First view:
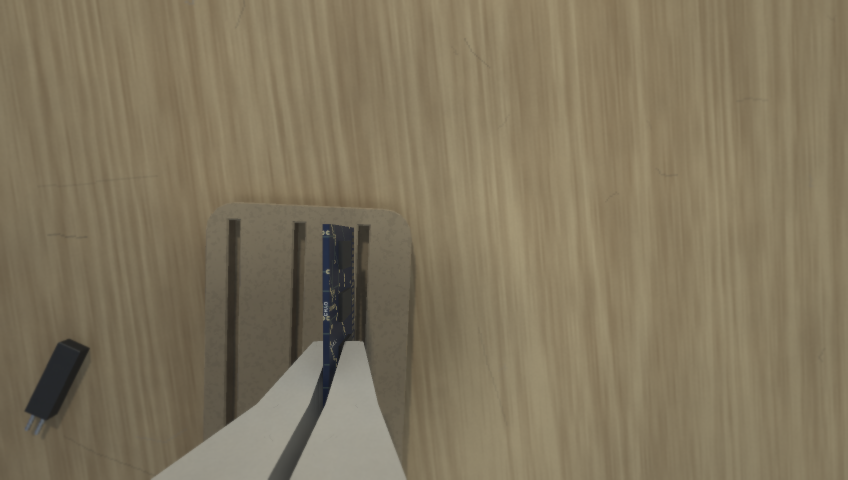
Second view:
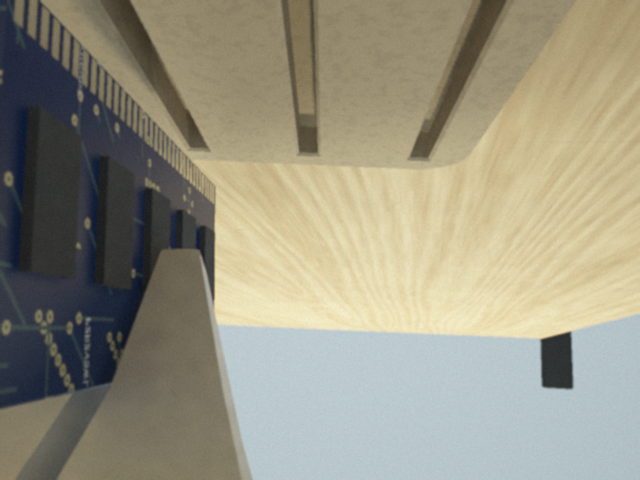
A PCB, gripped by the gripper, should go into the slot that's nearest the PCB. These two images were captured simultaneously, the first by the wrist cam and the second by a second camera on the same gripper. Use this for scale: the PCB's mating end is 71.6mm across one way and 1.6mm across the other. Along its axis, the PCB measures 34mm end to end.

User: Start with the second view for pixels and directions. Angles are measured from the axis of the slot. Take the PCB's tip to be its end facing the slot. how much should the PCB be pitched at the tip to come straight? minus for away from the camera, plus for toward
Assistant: -1.8°

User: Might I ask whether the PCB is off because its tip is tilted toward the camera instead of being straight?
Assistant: Yes

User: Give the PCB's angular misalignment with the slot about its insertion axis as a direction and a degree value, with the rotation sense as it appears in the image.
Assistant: anticlockwise 2.5 deg

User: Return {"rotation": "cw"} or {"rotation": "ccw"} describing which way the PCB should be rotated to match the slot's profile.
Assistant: {"rotation": "cw"}

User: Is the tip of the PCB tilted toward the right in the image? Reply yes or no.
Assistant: no

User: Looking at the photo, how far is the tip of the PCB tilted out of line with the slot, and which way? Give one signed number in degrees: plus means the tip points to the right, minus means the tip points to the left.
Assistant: -4.7°

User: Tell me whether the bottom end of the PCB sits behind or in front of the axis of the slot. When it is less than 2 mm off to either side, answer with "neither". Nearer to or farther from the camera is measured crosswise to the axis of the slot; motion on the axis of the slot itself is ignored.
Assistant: neither

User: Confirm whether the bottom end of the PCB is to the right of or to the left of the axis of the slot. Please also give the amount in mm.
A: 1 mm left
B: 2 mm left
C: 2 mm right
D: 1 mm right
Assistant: C

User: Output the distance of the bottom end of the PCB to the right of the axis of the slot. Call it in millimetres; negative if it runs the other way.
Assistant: 2

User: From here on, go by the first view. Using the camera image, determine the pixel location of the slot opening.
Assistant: [359, 331]

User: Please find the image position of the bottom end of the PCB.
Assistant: [351, 337]

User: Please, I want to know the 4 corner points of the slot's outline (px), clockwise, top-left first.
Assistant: [358, 225], [369, 226], [361, 432], [350, 432]

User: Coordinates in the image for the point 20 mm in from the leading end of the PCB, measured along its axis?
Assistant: [338, 355]

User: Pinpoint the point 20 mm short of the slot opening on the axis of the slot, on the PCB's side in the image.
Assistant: [353, 350]

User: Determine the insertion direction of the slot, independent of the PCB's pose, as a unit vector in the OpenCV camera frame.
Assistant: [-0.07, -0.06, 1.00]

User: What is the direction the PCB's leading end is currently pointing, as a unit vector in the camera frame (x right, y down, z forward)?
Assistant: [0.00, 0.00, 1.00]

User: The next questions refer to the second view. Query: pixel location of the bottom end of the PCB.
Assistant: [151, 123]

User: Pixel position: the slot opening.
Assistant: [145, 57]

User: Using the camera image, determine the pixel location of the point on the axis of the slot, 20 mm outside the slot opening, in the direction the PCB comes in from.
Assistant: [128, 196]

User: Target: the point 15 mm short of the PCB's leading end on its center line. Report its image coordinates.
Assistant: [148, 231]

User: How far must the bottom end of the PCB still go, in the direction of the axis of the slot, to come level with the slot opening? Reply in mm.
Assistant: 9 mm

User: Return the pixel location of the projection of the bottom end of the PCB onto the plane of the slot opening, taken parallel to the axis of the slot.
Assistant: [158, 60]

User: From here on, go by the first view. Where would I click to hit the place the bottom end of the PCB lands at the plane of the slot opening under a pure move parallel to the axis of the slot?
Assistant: [355, 329]

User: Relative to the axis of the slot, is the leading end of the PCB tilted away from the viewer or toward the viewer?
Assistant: Away
